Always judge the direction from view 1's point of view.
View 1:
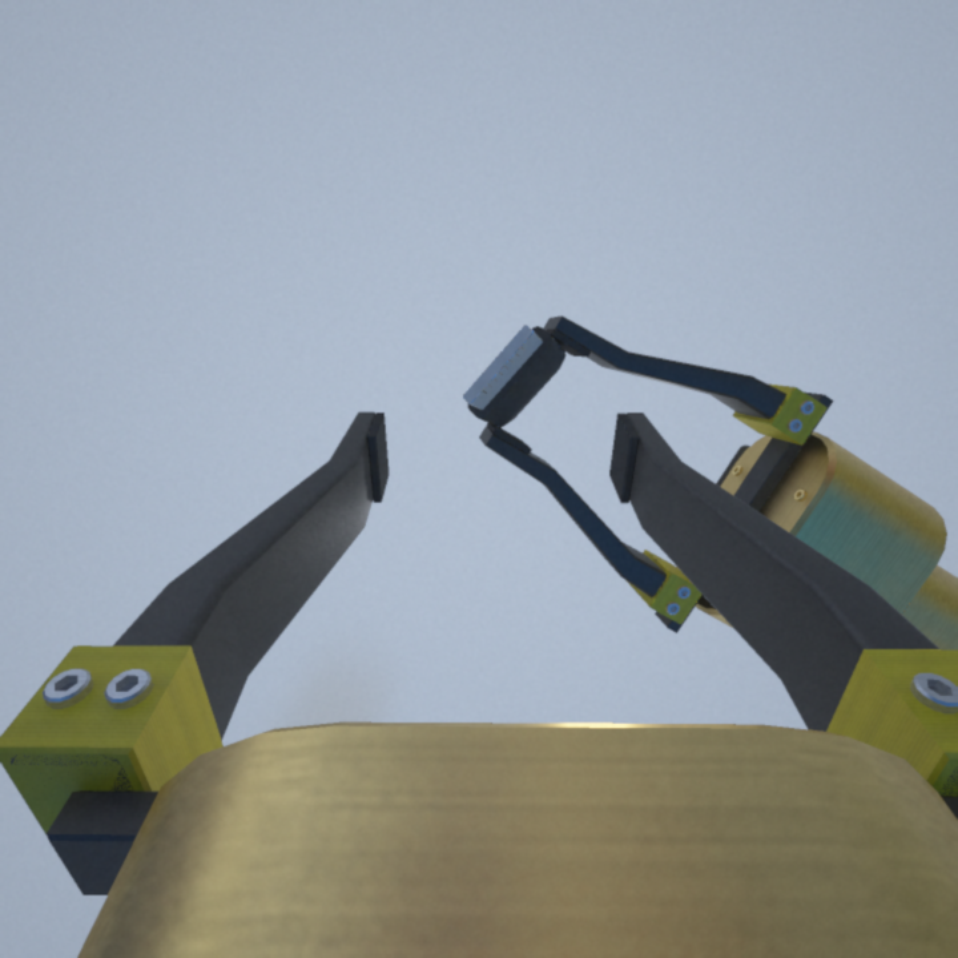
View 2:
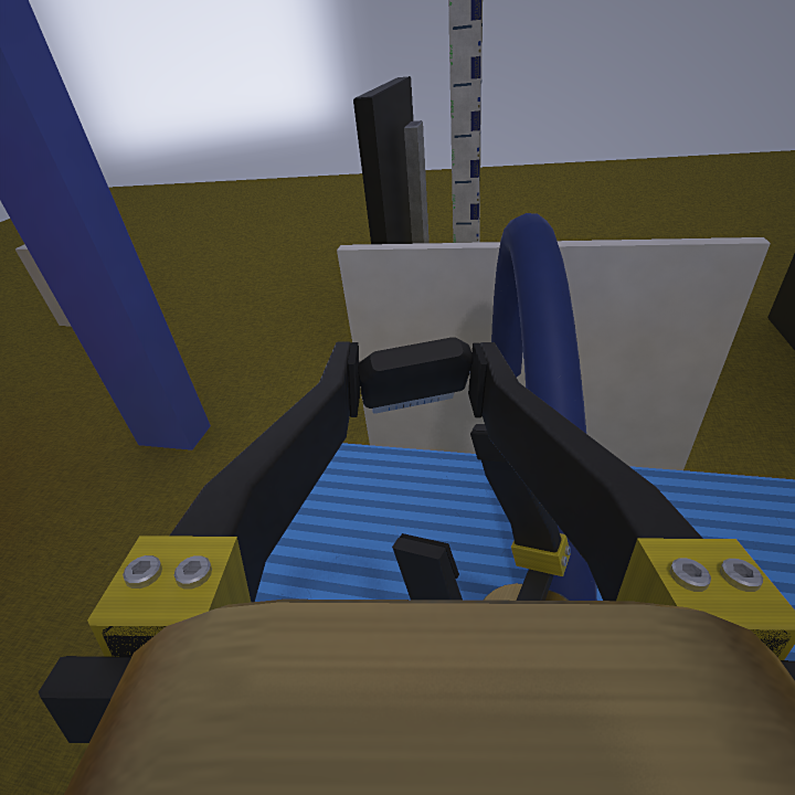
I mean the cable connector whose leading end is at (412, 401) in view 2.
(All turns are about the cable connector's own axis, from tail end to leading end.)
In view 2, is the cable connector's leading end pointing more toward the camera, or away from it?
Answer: Away

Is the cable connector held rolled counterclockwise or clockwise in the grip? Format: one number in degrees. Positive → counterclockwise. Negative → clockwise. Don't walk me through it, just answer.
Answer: -12

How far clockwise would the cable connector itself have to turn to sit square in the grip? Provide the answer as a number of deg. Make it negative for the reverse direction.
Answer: -12
